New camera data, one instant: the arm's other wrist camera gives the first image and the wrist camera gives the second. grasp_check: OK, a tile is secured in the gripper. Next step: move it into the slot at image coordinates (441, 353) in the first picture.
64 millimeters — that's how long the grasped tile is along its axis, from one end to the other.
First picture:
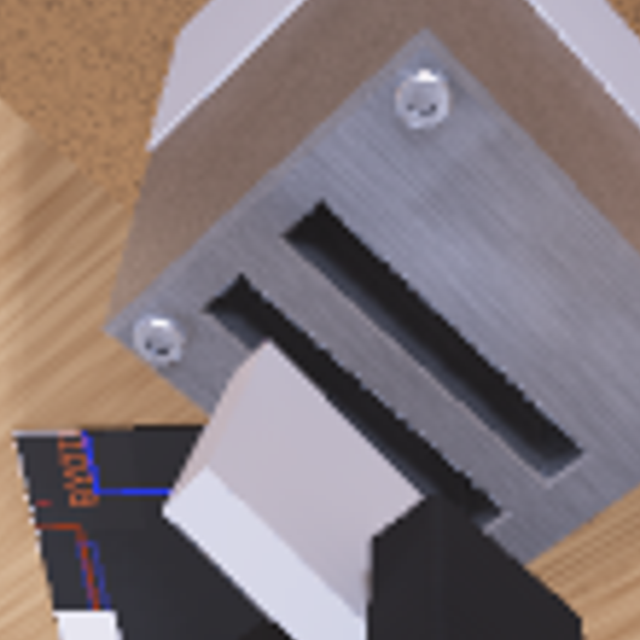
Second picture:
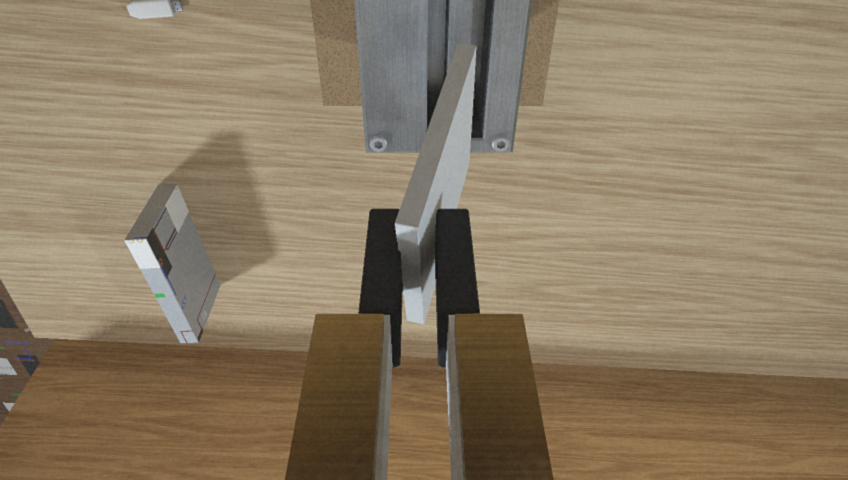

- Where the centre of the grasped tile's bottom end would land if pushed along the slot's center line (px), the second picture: x=459, y=75
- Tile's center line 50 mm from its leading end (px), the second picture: x=425, y=236
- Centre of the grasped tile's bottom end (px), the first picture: x=396, y=502
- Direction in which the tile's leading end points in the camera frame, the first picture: [0.00, -0.33, 0.94]
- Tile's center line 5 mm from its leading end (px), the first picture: x=396, y=512
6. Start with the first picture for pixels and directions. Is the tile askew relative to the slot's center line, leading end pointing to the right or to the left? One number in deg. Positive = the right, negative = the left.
-0.5
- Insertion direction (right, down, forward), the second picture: [0.00, -0.66, 0.75]
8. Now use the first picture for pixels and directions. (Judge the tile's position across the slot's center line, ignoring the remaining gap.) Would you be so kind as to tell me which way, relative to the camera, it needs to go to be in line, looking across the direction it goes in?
Toward the camera
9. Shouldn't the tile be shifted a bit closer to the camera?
Yes
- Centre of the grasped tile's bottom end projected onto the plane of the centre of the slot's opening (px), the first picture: x=397, y=389
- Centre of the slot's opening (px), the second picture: x=437, y=75
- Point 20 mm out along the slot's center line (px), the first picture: x=444, y=439
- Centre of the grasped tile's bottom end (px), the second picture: x=464, y=109
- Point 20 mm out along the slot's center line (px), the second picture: x=438, y=102
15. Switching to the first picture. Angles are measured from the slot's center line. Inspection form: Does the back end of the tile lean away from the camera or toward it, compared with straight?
The back end leans 21.5° toward the camera.
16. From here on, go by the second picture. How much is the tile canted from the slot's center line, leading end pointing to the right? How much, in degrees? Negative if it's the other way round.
16.5
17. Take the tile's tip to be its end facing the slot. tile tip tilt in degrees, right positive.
16.5
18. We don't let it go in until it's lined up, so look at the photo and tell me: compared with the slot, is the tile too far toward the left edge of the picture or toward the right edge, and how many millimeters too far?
Toward the right edge, 8.0 mm
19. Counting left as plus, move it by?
8.0 mm
